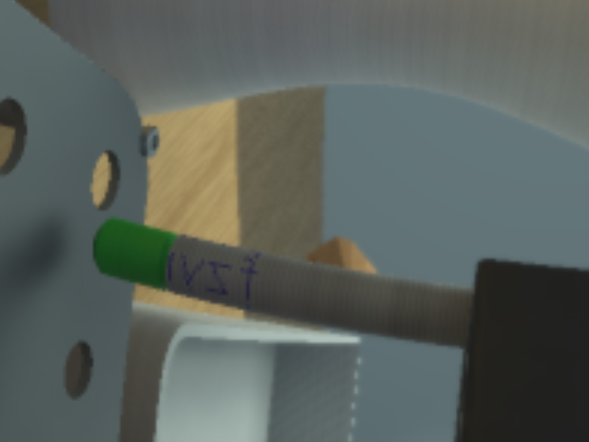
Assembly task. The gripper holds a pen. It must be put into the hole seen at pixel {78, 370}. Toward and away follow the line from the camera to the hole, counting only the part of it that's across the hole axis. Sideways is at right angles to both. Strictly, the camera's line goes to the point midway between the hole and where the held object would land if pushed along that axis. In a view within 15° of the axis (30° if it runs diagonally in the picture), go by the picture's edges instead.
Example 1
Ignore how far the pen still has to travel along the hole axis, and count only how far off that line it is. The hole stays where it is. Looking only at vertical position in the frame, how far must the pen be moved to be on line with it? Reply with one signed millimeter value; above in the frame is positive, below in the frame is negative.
-16.6 mm

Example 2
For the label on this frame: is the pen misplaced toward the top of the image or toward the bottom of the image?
Top

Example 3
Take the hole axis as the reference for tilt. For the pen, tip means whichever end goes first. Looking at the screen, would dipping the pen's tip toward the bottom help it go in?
Yes

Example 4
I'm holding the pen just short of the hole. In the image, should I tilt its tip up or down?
Down

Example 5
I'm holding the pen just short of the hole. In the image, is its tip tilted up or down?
Up

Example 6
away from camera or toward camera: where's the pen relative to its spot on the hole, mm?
toward camera, 10.0 mm

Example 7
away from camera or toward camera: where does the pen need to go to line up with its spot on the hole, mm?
away from camera, 10.0 mm

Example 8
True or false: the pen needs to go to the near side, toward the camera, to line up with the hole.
False
